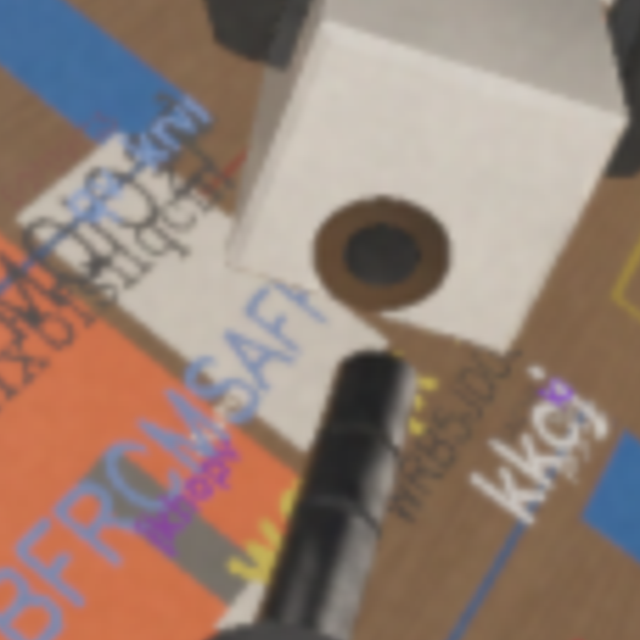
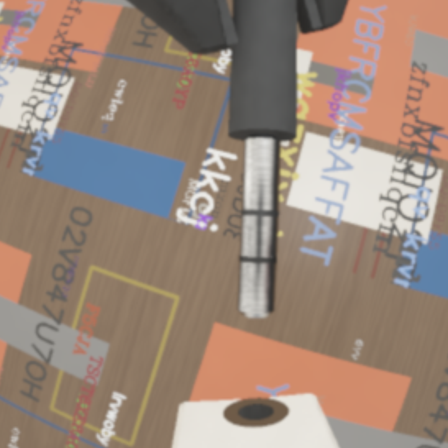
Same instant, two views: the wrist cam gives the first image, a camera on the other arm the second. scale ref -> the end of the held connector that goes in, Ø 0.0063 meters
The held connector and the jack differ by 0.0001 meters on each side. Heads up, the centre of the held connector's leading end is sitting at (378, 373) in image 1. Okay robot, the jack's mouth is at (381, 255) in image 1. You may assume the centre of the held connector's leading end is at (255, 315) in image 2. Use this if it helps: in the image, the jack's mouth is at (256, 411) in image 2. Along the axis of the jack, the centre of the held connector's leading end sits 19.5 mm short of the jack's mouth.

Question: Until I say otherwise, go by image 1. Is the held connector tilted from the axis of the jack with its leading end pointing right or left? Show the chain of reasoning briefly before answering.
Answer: Leading end at (378, 373)
20 mm back along its center line: (322, 567)
If it were straight, that would be at (361, 560)
The difference has a component of 38.3 px left
At about 15.6 px/mm, that's 38.3 / 15.6 = 2.5 mm
Its tail end leans asin(2.5 / 20) = 7° that way, so its leading end points right
=> Right

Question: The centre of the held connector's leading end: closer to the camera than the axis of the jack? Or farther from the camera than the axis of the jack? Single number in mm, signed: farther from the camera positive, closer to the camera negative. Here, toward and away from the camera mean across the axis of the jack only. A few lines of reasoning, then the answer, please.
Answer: Image 1: leading end at (378, 373), jack at (381, 255)
Image 2: leading end at (255, 315), jack at (256, 411)
Let g be the gap along the axis, d the offset away from image 1's camera, and s the offset to the right in image 1
s ≈ 0.4 mm
In image 1 it looks 8.9 mm out along the axis: 0.56 g + 0.83 d = 8.9
In image 2 it looks 16.1 mm out along the axis: 0.88 g + 0.43 d - 0.17 s = 16.1
Solving: g = 19.6 mm, d = -2.5 mm
=> -2.5

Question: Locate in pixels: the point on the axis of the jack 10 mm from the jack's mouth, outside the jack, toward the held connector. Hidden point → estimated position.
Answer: (376, 324)

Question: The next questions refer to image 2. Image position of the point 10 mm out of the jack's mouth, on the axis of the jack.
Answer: (254, 362)

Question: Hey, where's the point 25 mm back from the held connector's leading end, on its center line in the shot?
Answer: (261, 165)

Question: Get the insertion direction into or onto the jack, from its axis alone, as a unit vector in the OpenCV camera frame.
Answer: [0.06, 1.00, 0.00]

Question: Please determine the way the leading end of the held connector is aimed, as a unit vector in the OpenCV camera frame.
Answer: [-0.04, 1.00, -0.09]

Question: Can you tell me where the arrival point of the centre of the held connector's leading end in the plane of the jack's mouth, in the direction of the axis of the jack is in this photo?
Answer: (259, 417)

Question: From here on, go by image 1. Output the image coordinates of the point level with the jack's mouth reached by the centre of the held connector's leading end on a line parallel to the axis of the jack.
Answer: (387, 231)
